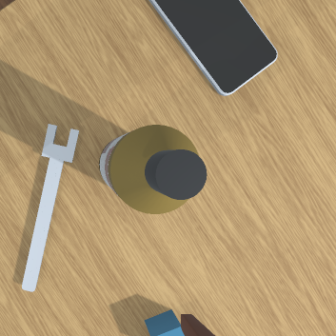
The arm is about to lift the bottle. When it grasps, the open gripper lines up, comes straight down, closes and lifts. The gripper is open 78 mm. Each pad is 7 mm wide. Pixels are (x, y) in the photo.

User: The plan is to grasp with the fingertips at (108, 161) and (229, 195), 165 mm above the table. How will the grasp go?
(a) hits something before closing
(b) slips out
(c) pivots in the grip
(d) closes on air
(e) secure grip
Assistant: e
